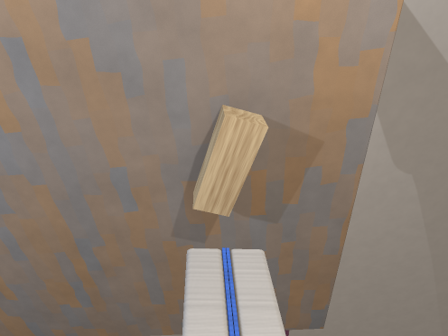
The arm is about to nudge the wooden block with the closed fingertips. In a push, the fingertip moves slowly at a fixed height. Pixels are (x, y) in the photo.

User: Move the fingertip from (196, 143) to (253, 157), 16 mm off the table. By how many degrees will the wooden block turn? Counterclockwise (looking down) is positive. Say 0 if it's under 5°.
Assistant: -50
